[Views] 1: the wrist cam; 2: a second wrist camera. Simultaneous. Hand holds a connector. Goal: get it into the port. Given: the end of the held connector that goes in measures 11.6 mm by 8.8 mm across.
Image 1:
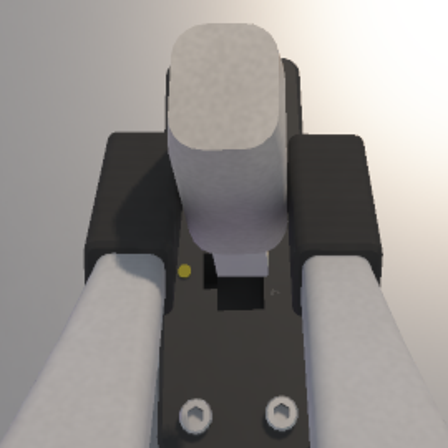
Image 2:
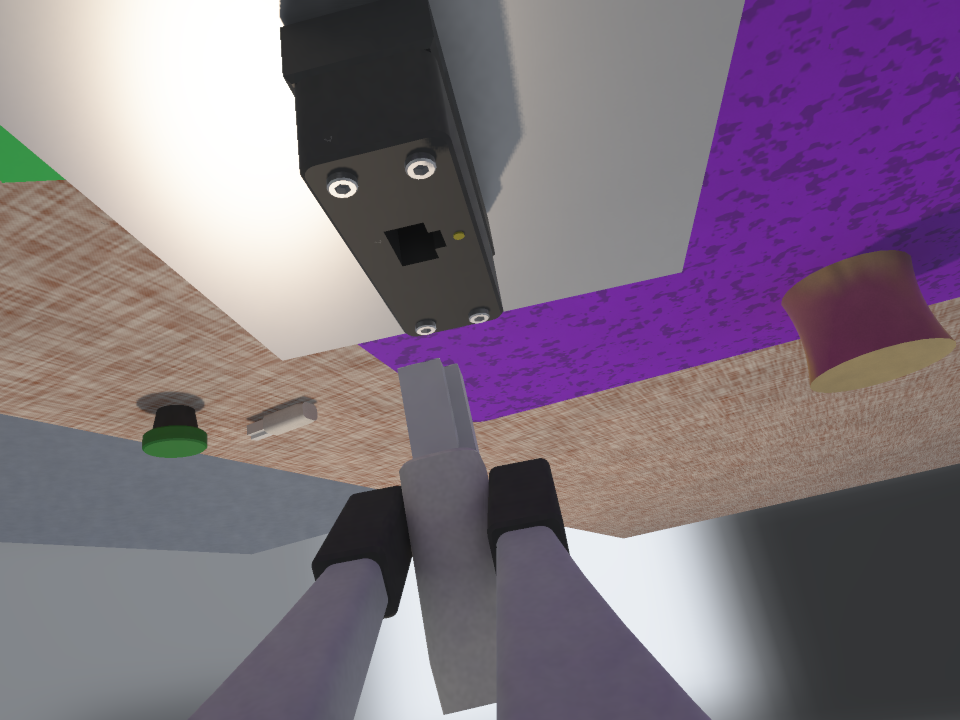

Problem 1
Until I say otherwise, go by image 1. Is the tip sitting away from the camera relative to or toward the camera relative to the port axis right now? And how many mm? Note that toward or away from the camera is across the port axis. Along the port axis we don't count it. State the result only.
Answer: toward, 4 mm
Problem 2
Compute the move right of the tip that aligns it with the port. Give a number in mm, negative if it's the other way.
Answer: 0
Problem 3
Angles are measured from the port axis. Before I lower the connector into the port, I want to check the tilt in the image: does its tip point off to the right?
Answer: Yes
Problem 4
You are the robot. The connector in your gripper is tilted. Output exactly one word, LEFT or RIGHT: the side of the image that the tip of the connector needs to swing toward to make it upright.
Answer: LEFT
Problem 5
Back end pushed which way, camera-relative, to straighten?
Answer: Away from the camera.
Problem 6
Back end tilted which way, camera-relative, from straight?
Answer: Toward the camera.
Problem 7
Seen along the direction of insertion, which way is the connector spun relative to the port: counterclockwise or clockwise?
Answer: It's spun clockwise.
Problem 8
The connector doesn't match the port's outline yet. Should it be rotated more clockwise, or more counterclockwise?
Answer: It should be rotated more counterclockwise.
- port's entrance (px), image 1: (240, 270)
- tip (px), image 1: (243, 232)
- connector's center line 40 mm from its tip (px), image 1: (227, 113)
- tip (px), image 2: (426, 377)
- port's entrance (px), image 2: (412, 245)
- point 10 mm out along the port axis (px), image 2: (419, 293)
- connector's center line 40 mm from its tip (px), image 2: (477, 645)
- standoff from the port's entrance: 27 mm
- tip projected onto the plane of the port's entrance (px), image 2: (406, 233)
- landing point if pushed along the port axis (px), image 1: (240, 297)
